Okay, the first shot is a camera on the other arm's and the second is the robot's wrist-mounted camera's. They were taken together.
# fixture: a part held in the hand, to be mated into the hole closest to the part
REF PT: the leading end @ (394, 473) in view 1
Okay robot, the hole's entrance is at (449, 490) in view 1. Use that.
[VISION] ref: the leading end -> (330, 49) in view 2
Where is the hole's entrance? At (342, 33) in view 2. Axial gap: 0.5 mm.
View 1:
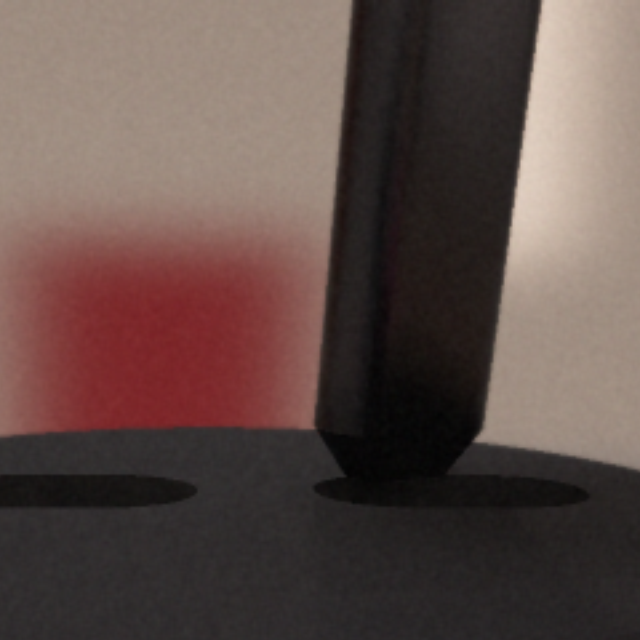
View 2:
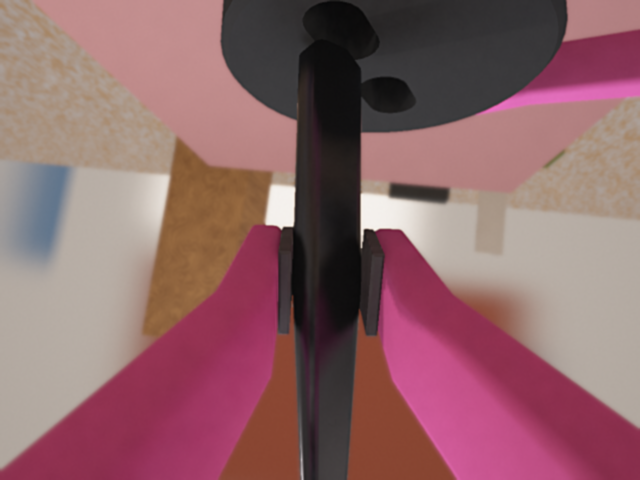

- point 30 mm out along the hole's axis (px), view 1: (479, 86)
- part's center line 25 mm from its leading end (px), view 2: (329, 148)
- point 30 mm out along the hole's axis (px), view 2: (340, 162)
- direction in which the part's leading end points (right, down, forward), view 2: [0.02, -0.97, 0.23]
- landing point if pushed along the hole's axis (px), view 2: (330, 47)
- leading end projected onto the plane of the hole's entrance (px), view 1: (394, 479)
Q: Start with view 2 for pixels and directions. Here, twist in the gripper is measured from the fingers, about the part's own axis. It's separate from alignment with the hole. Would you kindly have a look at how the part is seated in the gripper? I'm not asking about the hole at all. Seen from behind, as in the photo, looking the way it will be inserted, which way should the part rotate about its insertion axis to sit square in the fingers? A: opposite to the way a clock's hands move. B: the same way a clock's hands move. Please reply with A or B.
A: A
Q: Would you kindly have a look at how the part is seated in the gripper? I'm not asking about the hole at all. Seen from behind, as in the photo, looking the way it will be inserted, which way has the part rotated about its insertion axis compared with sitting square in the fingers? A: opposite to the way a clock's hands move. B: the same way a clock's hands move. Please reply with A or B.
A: B
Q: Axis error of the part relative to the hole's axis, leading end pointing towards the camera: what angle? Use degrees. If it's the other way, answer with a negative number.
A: -3
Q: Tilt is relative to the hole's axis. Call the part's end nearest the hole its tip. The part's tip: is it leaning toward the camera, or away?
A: away
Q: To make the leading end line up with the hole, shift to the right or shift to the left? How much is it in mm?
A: 2.6 mm right
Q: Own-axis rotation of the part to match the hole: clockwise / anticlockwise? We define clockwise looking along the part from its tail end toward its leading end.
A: clockwise
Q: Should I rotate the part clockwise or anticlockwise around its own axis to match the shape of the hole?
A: clockwise
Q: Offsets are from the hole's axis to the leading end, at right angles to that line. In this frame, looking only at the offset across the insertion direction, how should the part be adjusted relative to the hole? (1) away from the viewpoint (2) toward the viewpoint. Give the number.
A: 2
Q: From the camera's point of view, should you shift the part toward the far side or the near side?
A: The near side
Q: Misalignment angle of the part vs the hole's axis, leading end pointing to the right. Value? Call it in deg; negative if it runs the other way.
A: 0
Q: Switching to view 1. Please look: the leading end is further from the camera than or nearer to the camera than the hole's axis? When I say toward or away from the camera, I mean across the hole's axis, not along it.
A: further
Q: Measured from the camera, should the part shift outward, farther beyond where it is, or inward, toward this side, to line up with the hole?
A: Inward
